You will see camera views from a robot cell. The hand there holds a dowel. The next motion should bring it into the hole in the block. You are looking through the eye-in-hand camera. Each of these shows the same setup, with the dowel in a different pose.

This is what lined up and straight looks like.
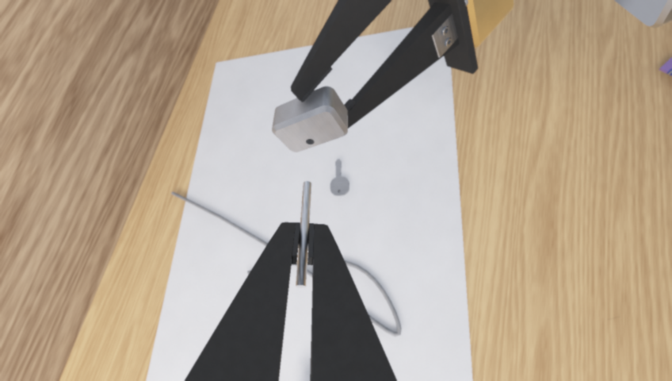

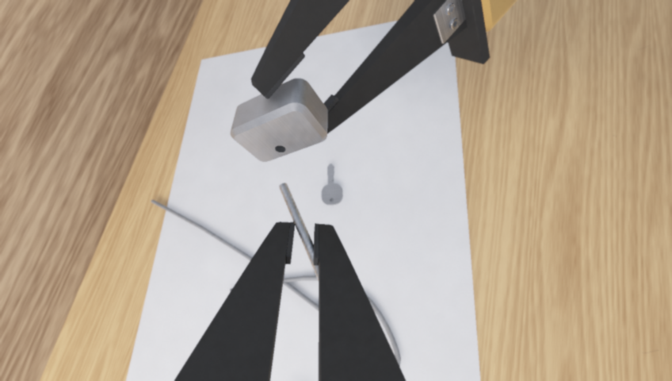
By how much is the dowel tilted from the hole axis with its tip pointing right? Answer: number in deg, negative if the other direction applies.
-25
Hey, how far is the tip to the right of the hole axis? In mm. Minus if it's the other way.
+3.2
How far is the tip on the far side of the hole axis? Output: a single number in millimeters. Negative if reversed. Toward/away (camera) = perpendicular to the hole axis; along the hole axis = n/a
+21.7
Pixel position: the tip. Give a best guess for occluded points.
(283, 185)

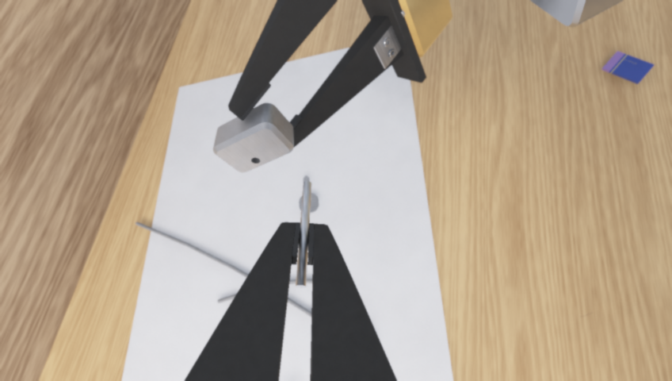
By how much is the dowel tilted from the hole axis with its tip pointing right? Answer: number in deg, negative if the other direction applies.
+5
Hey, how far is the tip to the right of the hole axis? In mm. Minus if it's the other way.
+26.0
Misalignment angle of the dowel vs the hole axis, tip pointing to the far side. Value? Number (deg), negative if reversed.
-4
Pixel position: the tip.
(307, 183)

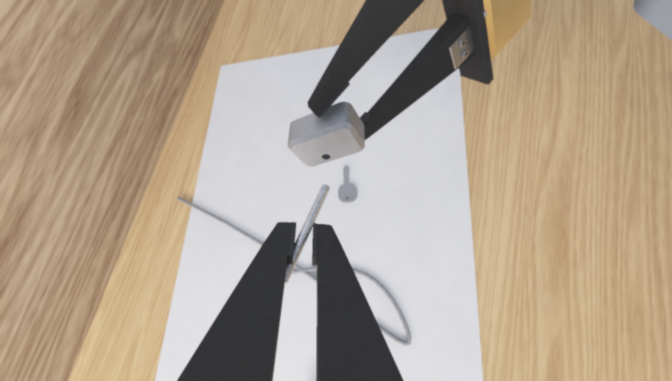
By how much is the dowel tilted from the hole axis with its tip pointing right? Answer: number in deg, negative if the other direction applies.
+19
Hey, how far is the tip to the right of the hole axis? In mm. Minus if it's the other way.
+0.3
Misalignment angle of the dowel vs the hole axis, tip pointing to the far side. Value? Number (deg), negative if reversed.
+2
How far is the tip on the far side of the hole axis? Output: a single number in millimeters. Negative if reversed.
-1.4
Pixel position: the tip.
(325, 186)

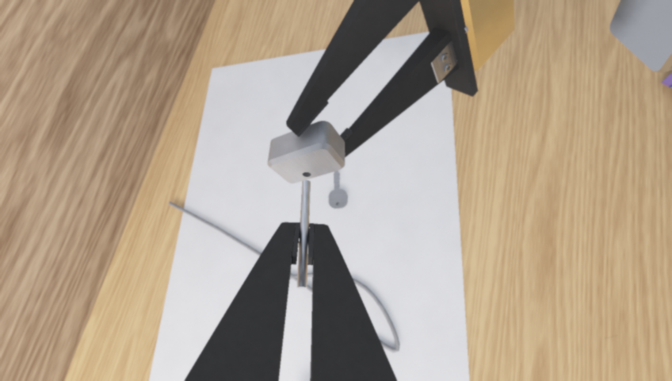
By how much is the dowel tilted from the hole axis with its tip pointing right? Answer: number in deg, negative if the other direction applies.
-1
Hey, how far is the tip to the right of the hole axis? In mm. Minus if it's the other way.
+0.1
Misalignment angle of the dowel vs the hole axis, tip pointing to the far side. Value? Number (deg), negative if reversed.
-2
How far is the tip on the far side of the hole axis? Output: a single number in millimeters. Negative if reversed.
-8.8
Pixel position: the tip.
(306, 182)

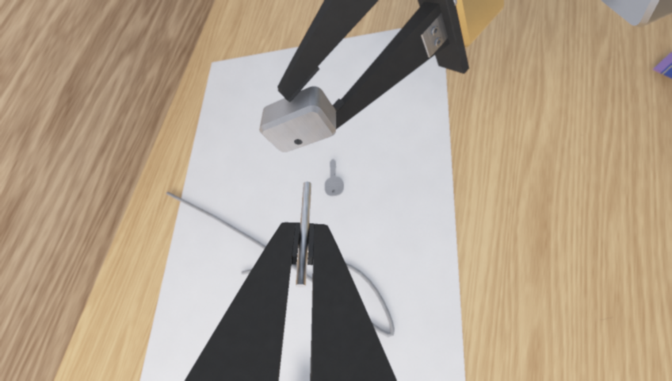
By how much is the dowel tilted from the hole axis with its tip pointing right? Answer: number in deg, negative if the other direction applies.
0
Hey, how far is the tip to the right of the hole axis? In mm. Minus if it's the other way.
+6.4
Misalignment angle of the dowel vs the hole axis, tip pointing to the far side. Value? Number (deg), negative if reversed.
+1
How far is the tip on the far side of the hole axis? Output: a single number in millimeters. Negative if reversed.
+0.1
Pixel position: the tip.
(307, 184)

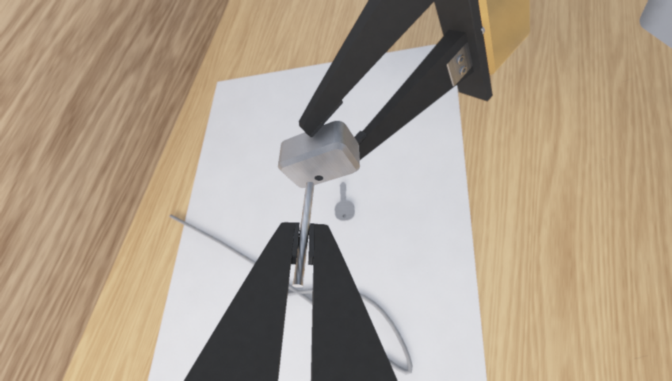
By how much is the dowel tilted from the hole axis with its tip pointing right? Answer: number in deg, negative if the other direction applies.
+3
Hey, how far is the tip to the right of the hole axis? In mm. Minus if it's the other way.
-4.1
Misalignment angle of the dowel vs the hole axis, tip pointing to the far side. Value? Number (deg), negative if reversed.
-1
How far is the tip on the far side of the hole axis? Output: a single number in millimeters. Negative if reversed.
-0.1
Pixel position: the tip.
(310, 184)
